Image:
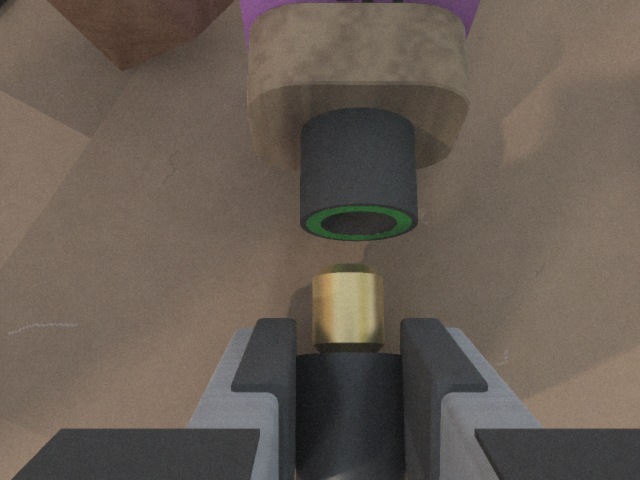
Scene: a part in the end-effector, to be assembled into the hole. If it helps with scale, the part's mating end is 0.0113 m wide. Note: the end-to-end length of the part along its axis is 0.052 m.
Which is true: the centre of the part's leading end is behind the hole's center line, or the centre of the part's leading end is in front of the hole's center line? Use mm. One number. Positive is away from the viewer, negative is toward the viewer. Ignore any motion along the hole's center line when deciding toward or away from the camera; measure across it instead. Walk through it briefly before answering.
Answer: Tip at [347, 268], hole at [358, 223]
Gap along the axis ≈ 4.8 mm
Pushed straight in, it lands at [347, 239]
Its miss has a component of 15.6 px away from the viewer
Scale that way ≈ 1.96 px/mm
Offset = 15.6 / 1.96 = 8.0 mm
Final answer: 8.0
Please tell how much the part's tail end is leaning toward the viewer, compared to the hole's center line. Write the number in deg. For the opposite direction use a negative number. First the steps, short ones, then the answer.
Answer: If it were straight, the part would be seen about 75° from end-on
It's seen about 80° from end-on
Its tail end leans 80 - 75 = 5° away from the viewer, so its tip points toward the viewer
Final answer: -5
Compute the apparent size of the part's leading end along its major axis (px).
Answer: 49
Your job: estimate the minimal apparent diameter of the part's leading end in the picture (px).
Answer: 9
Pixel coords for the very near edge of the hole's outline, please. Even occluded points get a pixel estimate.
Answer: [358, 210]
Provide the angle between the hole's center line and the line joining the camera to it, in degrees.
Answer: 71
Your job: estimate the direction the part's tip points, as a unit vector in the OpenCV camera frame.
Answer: [0.00, -0.98, 0.22]
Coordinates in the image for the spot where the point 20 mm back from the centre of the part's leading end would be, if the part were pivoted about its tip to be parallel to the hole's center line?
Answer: [349, 394]
